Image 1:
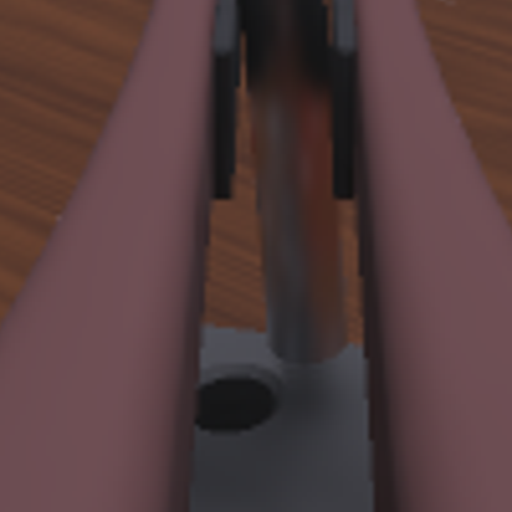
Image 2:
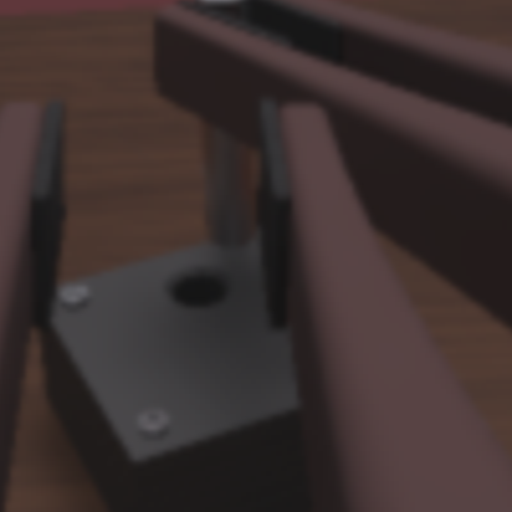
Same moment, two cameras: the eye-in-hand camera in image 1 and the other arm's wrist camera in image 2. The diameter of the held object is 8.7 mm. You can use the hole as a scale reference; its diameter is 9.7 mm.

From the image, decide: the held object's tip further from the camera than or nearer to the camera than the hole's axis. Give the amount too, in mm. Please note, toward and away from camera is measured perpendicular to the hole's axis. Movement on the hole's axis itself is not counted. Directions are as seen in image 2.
further, 7 mm

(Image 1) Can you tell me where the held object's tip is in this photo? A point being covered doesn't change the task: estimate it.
[308, 339]

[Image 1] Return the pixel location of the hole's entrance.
[230, 396]

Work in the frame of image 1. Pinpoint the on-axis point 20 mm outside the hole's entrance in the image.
[216, 241]

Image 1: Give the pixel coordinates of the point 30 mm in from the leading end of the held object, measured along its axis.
[289, 96]

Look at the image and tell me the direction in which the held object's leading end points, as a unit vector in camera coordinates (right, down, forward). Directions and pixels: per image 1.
[0.06, 0.93, 0.36]

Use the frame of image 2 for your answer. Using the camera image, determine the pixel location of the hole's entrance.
[198, 286]

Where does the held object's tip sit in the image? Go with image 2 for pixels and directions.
[231, 234]

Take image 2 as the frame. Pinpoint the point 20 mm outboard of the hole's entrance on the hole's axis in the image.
[193, 188]

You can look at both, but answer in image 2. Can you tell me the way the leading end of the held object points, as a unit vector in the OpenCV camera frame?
[0.04, 0.90, 0.44]

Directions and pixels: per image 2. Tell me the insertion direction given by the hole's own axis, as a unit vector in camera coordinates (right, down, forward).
[0.04, 0.90, 0.44]

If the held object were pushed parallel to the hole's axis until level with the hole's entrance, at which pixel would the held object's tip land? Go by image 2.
[232, 263]

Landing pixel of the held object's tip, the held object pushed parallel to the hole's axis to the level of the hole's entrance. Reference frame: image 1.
[311, 385]

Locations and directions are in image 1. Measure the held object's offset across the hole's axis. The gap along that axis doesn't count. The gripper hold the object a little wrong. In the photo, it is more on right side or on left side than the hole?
Right side

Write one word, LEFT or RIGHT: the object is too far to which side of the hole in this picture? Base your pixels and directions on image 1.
RIGHT
